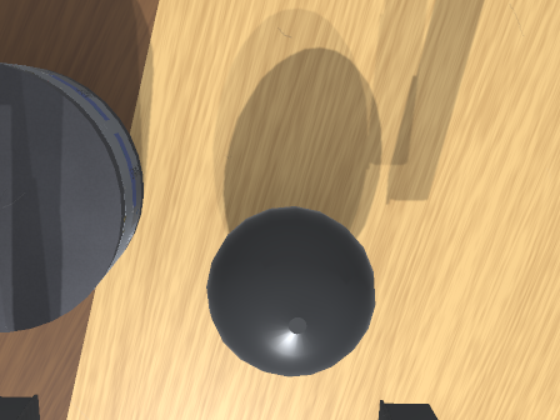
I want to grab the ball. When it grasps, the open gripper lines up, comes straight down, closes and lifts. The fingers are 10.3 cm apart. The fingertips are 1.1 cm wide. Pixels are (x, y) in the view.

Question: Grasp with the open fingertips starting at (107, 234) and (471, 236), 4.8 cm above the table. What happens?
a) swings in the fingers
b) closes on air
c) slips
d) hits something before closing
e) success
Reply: b
